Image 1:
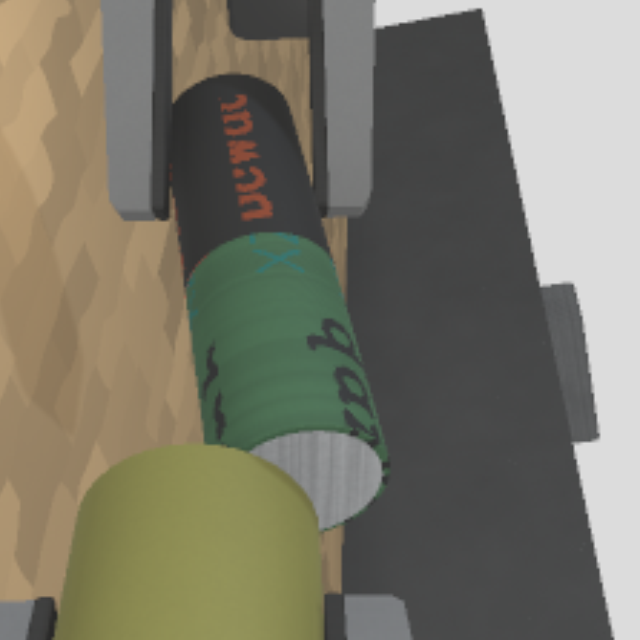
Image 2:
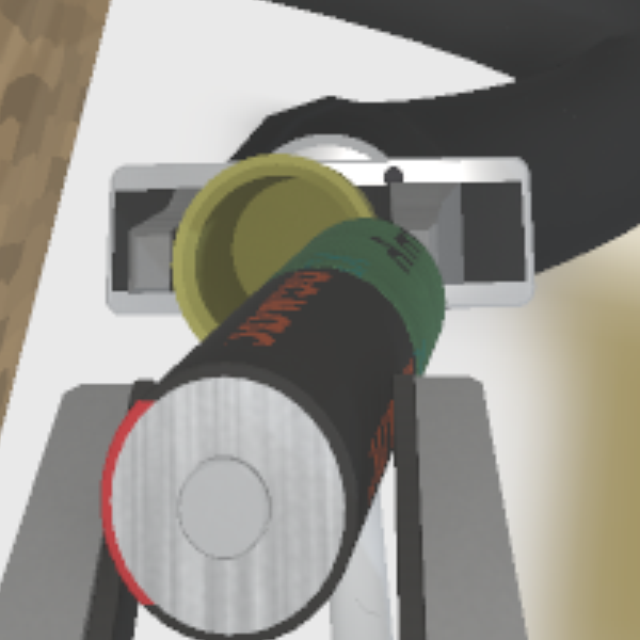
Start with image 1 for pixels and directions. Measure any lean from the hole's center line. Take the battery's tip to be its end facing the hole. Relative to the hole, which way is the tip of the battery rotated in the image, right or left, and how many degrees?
Right, 9 degrees
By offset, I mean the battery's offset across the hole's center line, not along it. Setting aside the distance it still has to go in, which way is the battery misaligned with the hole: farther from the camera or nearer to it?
Nearer
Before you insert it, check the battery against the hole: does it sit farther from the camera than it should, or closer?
Closer
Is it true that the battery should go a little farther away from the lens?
Yes
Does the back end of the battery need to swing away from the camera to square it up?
Yes
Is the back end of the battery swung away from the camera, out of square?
No
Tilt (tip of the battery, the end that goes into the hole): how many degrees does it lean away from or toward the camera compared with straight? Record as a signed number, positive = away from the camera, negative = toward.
8°
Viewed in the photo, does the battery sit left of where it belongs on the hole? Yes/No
No
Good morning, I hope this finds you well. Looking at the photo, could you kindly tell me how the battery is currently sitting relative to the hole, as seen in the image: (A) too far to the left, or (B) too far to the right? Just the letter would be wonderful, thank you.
B
